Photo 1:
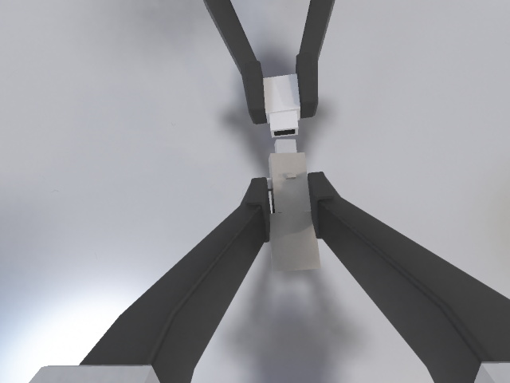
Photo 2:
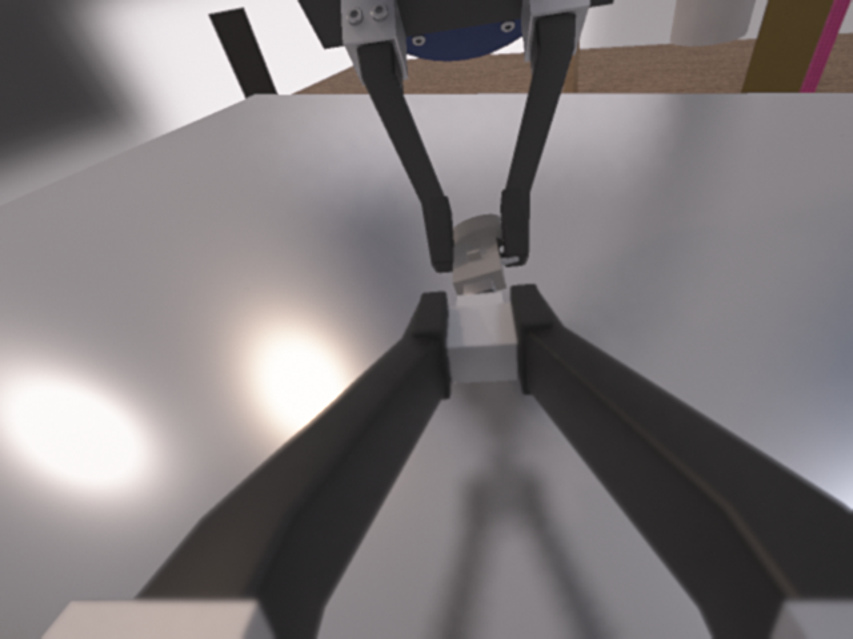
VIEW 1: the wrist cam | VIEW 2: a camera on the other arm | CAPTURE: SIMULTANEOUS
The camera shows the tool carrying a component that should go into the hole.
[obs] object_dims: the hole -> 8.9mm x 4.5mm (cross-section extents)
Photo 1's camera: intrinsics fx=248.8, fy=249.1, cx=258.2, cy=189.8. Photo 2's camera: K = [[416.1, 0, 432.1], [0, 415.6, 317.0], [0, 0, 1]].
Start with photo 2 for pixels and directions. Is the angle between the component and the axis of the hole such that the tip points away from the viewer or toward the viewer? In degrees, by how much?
1.1° away
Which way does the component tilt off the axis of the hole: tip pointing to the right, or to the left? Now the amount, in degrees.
0.4° right
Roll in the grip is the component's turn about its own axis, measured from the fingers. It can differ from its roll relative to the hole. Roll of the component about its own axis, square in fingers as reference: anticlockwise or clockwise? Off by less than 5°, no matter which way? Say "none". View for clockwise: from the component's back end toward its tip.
clockwise
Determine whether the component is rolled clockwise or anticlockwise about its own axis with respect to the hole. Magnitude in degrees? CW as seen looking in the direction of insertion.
12.6° clockwise
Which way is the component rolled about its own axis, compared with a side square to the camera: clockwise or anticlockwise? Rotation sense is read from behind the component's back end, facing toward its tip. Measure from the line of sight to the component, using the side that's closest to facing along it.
clockwise
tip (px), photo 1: [284, 141]
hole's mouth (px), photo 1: [284, 132]
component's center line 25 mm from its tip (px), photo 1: [290, 199]
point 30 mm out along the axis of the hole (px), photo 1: [290, 202]
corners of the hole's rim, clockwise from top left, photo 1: [273, 131], [295, 129], [295, 133], [274, 136]
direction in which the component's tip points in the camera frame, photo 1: [-0.06, -0.97, 0.24]
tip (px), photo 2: [480, 298]
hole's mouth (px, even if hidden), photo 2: [480, 305]
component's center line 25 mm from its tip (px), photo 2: [477, 257]
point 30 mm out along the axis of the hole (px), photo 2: [477, 256]
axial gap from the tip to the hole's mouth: 3.9 mm
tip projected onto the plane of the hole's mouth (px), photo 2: [480, 305]
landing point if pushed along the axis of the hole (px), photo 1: [284, 132]
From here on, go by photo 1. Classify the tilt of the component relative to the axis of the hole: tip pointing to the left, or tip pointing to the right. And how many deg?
0.4° left
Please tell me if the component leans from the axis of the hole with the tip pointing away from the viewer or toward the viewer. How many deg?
1.1° away
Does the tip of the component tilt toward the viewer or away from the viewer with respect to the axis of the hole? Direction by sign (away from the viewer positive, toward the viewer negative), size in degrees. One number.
1.1
